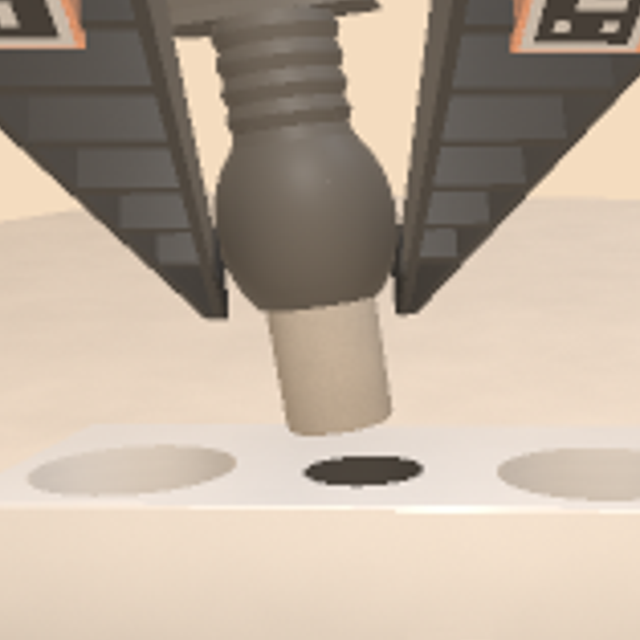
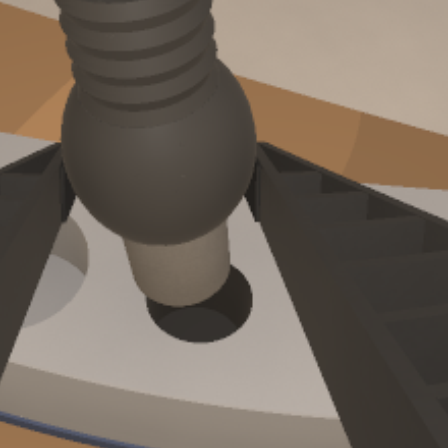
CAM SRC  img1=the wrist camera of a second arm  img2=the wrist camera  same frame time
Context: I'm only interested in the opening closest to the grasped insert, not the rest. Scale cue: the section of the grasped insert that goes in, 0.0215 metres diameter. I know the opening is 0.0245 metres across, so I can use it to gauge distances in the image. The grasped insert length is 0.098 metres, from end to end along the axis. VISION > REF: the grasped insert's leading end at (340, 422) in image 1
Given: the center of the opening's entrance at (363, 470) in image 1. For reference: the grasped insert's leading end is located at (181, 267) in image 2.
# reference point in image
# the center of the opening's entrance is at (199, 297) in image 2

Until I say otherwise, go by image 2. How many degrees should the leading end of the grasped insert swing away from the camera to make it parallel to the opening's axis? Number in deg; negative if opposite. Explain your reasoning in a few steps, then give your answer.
Leading end at (181, 267)
50 mm back along its center line: (150, 96)
If it were straight, that would be at (186, 93)
The difference has a component of 2.2 px towards the camera
At about 3.82 px/mm, that's 2.2 / 3.82 = 0.6 mm
Its back end leans asin(0.6 / 50) = 1° that way, so its leading end points away from the camera
So: -1
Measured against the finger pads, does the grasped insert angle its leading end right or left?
Right
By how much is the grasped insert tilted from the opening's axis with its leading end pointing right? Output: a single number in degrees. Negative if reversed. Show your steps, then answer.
Leading end at (181, 267)
50 mm back along its center line: (150, 96)
If it were straight, that would be at (186, 93)
The difference has a component of 35.9 px left
At about 6.0 px/mm, that's 35.9 / 6.0 = 6.0 mm
Its back end leans asin(6.0 / 50) = 7° that way, so its leading end points right
So: +7
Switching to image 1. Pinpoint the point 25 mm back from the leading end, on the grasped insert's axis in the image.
(319, 297)
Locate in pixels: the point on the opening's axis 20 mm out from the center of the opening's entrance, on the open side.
(360, 372)
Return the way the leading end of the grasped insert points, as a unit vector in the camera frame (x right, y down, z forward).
[0.13, 0.94, 0.31]
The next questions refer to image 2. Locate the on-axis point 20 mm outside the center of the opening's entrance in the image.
(203, 246)
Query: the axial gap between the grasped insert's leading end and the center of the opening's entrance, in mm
9.7
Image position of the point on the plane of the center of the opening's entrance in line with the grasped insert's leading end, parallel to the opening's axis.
(180, 290)
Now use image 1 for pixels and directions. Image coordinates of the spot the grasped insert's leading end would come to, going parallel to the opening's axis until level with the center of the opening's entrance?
(342, 468)
